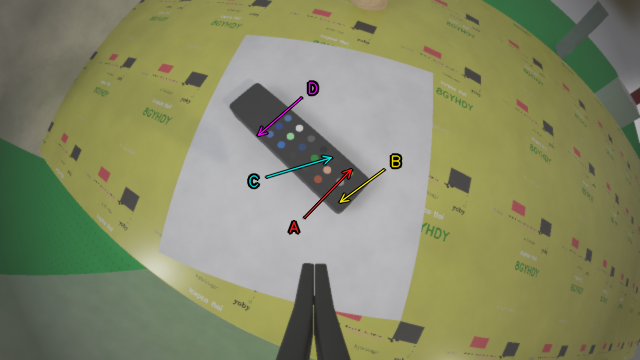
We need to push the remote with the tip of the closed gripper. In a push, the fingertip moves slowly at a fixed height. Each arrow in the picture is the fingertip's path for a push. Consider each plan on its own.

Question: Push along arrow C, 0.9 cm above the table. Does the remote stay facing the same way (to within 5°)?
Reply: No

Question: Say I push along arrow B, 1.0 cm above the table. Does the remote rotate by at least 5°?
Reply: Yes
